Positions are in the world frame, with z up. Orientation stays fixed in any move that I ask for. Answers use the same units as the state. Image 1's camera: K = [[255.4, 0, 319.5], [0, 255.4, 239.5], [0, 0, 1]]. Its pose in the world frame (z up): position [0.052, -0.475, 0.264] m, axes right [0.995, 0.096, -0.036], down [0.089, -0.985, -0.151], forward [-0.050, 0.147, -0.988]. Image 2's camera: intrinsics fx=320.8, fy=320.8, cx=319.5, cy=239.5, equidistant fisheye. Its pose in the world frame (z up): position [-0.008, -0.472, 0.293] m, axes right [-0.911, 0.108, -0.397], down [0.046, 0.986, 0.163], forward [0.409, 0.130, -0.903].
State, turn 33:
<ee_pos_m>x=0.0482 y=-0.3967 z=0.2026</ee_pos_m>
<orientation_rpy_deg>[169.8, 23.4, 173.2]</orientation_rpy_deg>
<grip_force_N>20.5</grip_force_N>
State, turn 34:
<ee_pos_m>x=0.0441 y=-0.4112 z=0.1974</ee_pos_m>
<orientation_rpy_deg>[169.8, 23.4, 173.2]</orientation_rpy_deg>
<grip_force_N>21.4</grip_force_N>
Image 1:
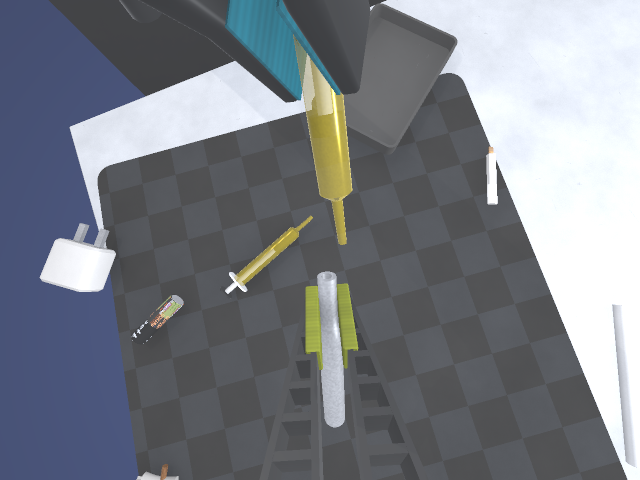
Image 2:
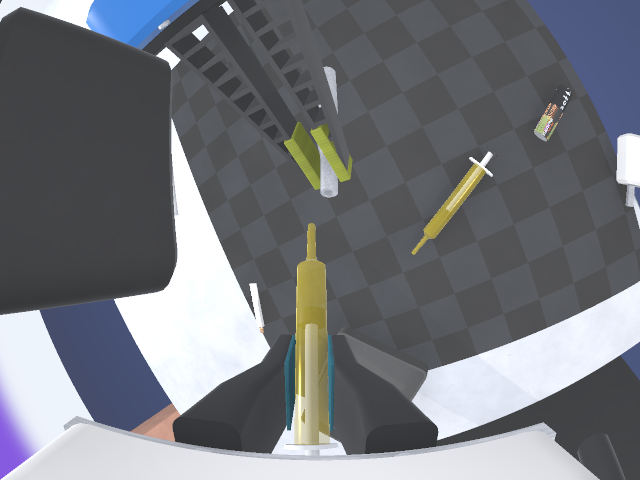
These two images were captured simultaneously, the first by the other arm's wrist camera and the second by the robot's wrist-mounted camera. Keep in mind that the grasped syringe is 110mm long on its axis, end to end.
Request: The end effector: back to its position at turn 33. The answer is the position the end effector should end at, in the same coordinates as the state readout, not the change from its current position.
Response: x=0.0482 y=-0.3967 z=0.2026
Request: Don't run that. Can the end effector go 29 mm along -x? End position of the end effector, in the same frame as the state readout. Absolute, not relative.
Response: x=0.0151 y=-0.4112 z=0.1974
